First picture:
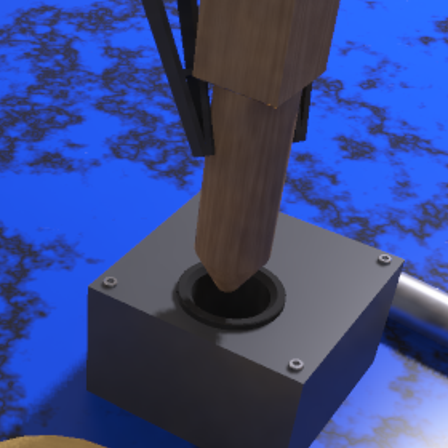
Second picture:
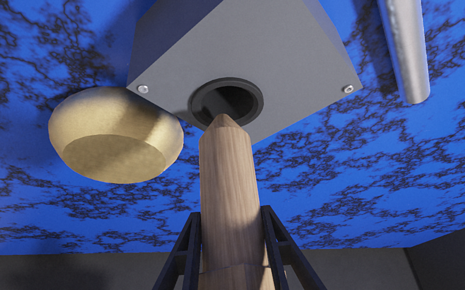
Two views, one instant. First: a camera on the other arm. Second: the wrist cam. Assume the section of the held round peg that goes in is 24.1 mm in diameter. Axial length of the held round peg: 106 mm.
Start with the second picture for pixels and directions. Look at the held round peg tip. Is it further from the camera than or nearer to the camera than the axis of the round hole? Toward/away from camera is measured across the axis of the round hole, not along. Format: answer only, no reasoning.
further
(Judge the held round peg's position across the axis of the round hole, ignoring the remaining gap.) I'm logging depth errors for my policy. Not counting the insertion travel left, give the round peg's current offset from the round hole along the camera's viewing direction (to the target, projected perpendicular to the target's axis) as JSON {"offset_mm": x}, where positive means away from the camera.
{"offset_mm": 2}
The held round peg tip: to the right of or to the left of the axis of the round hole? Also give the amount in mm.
left, 3 mm
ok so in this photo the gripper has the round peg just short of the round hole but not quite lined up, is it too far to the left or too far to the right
too far to the left
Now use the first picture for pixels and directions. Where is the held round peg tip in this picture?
(227, 285)
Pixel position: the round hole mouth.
(231, 289)
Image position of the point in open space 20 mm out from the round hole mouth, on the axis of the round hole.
(239, 238)
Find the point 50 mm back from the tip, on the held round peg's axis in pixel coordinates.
(248, 147)
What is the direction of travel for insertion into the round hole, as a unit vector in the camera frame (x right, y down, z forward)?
[-0.02, 0.69, 0.72]
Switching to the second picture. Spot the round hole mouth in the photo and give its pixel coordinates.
(227, 108)
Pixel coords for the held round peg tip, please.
(222, 117)
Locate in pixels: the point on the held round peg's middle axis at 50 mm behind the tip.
(230, 215)
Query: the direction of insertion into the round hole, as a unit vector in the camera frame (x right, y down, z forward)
[-0.08, -0.83, 0.55]
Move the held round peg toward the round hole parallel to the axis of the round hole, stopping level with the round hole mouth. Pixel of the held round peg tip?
(221, 111)
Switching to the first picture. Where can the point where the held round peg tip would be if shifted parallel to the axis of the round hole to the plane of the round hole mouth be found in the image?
(225, 295)
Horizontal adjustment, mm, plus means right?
2 mm
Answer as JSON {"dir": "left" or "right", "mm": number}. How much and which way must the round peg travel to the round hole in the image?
{"dir": "right", "mm": 2}
